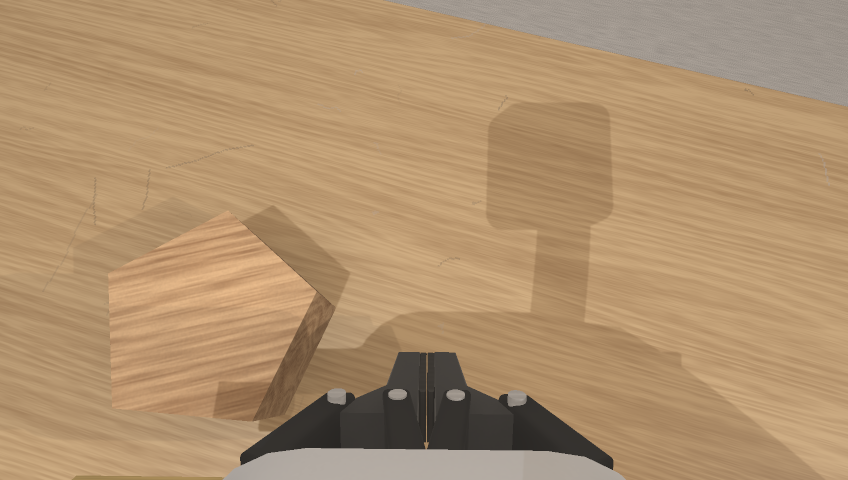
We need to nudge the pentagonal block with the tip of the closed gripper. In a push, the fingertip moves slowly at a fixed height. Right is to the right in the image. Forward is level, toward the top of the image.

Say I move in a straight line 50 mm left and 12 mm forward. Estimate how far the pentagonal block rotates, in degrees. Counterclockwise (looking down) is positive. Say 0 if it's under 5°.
0
